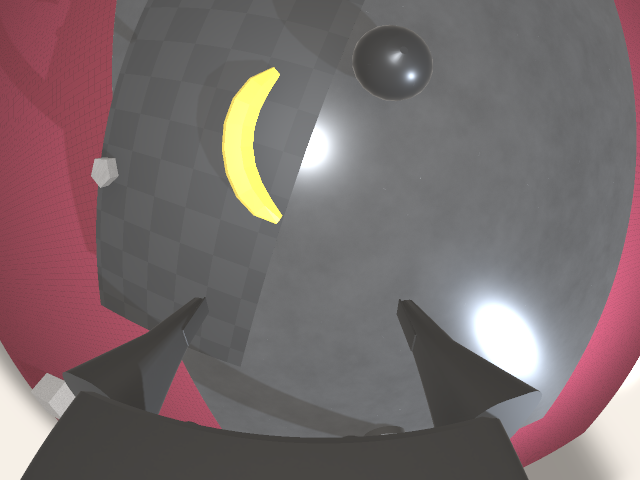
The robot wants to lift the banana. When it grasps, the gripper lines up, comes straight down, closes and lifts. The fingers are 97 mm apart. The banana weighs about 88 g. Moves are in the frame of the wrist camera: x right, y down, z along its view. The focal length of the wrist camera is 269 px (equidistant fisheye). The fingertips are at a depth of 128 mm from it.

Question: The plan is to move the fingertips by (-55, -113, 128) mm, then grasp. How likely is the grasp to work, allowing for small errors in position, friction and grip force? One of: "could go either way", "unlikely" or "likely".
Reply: likely
